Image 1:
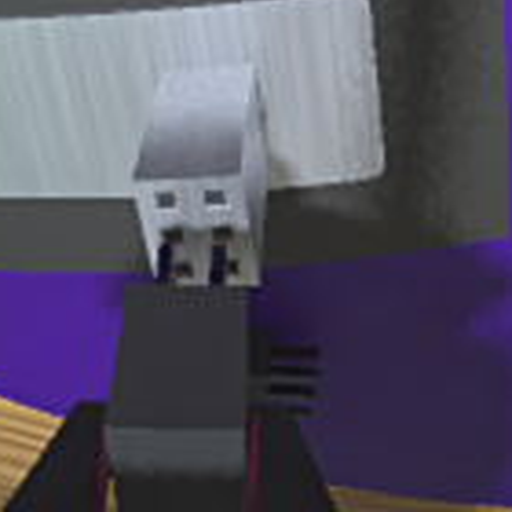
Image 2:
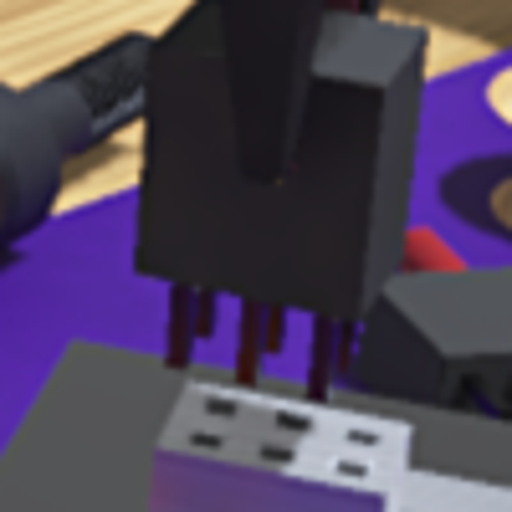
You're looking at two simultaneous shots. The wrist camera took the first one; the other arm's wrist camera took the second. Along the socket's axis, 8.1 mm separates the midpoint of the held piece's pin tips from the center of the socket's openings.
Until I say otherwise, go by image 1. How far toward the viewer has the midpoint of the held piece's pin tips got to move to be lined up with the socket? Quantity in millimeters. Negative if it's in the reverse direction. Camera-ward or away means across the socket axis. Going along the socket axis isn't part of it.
4
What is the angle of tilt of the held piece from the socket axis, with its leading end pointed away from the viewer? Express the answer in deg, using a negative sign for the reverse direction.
0
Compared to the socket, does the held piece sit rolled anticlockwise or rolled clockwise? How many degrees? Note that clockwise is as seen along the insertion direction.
7° clockwise
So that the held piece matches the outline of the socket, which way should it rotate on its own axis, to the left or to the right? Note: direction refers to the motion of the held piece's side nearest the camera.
Left
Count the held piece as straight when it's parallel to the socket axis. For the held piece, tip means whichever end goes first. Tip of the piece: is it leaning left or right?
Left.
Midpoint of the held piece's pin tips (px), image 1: [194, 283]
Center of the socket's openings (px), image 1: [197, 236]
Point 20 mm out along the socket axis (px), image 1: [183, 319]
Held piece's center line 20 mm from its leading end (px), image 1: [187, 374]
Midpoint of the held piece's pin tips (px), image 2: [259, 365]
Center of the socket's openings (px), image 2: [284, 436]
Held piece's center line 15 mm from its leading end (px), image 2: [270, 246]
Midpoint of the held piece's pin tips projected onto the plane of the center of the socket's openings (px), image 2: [251, 428]
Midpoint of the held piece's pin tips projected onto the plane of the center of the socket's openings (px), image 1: [199, 251]
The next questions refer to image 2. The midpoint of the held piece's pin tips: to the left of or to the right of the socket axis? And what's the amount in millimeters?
4 mm left
